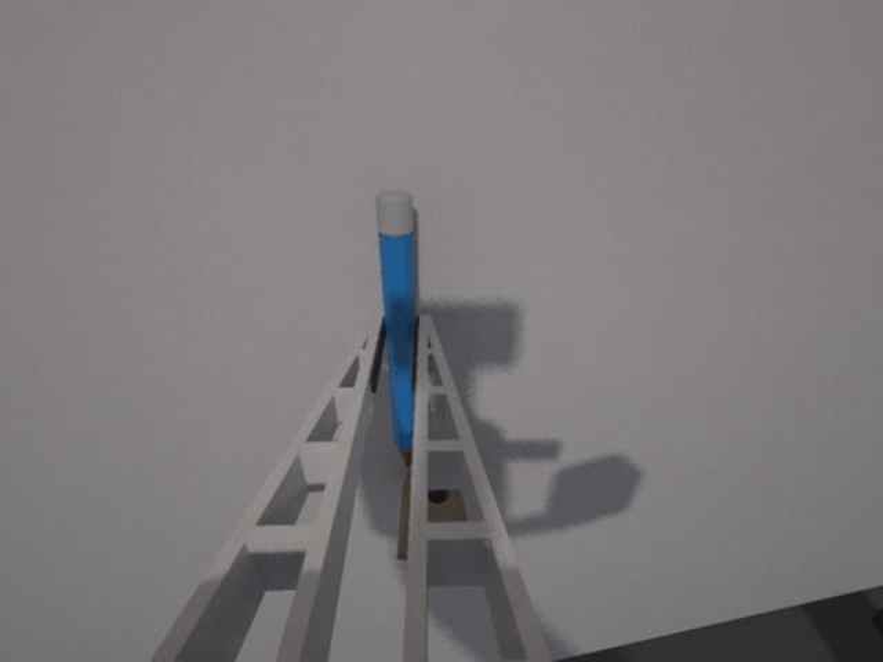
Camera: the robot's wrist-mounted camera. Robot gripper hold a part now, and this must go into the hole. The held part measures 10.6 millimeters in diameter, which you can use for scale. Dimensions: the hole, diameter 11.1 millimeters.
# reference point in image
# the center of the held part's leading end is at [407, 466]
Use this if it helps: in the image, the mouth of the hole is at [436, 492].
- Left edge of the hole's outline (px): [424, 488]
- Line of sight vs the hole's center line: 36°
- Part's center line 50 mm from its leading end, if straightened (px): [427, 379]
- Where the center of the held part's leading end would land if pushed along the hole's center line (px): [405, 476]
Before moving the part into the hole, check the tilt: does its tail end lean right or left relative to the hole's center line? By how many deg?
Left, 11°
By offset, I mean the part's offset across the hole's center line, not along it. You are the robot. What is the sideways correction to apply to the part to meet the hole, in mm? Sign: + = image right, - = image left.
+15.0 mm
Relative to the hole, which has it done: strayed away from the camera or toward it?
away
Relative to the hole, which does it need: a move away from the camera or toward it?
toward
